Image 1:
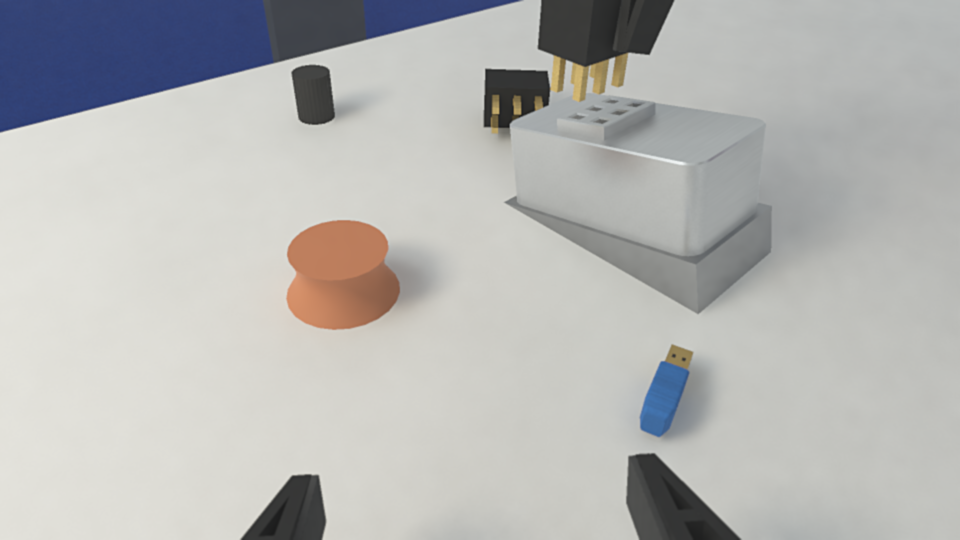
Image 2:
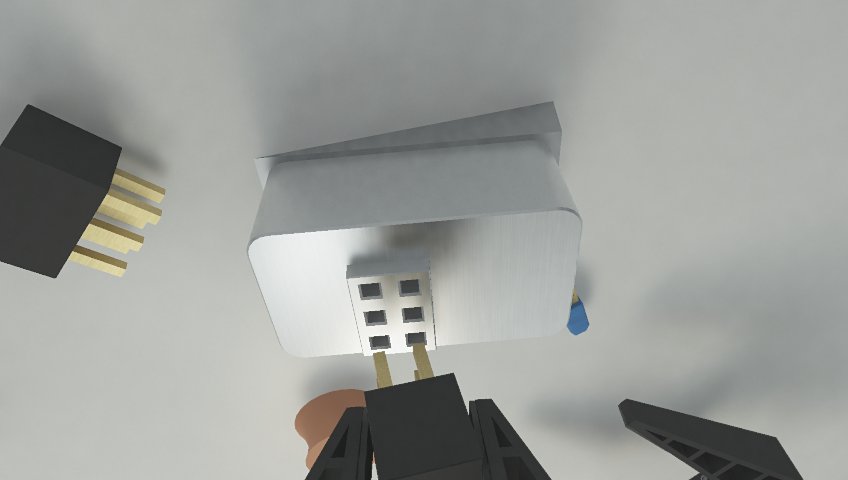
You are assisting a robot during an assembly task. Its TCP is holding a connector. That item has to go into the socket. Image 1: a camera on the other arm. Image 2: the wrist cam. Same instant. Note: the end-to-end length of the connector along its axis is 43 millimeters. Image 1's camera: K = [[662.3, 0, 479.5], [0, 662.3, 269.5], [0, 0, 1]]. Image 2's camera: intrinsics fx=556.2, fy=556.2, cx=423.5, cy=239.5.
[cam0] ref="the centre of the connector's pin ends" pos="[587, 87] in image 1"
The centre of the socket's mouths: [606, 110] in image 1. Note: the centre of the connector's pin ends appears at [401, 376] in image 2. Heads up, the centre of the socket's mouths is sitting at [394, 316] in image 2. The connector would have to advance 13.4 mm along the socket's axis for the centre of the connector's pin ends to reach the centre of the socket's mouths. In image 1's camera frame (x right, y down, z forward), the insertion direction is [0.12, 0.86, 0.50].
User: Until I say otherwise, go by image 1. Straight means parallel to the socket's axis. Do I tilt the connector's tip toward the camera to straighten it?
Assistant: Yes.
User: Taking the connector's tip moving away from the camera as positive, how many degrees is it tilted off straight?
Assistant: 6°
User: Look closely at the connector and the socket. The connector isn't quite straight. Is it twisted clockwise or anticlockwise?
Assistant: clockwise
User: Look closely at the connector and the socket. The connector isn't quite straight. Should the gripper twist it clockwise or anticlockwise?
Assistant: anticlockwise
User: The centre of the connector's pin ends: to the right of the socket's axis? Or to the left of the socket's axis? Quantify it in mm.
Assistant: left, 8 mm
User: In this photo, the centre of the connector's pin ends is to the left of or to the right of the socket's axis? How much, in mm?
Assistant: left, 8 mm
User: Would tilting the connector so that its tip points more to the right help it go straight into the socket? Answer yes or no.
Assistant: yes
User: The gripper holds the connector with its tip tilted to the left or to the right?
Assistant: The tip is tilted to the left.
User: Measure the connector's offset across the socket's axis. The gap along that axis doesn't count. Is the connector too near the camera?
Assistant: Yes
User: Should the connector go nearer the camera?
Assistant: No
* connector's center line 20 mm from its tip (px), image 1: [593, 39]
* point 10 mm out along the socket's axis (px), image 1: [606, 87]
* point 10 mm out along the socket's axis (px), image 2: [394, 341]
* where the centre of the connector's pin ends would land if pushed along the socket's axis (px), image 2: [400, 343]
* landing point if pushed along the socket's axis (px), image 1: [588, 119]
